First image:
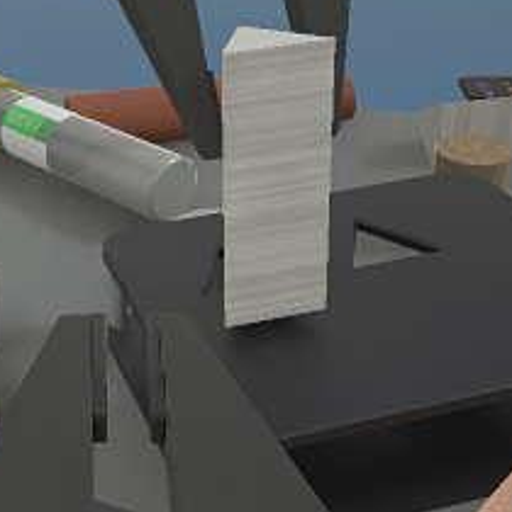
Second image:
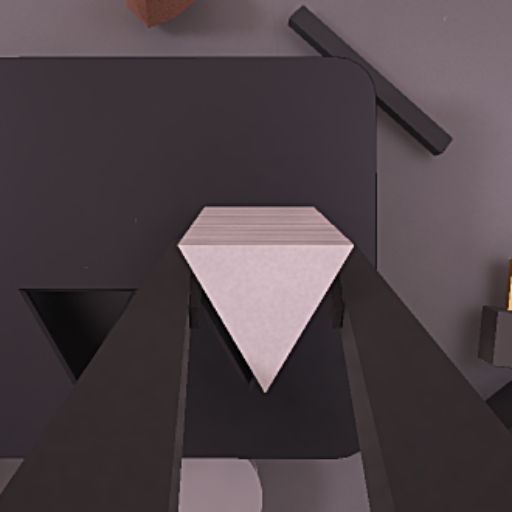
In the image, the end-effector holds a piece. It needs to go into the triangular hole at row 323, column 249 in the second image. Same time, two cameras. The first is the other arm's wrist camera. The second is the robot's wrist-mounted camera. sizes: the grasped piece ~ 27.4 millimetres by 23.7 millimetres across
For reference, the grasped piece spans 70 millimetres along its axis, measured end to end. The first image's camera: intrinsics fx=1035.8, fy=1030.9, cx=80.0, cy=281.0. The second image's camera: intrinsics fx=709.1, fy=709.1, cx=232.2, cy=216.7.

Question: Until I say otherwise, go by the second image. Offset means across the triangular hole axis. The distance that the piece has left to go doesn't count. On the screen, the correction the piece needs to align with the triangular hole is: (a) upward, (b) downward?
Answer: (b) downward
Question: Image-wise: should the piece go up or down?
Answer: Down
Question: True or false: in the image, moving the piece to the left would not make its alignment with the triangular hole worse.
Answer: True
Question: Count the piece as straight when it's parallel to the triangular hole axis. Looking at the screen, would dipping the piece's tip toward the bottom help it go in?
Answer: Yes
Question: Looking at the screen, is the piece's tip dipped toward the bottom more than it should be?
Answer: No
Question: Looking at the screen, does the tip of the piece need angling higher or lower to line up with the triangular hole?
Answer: Lower
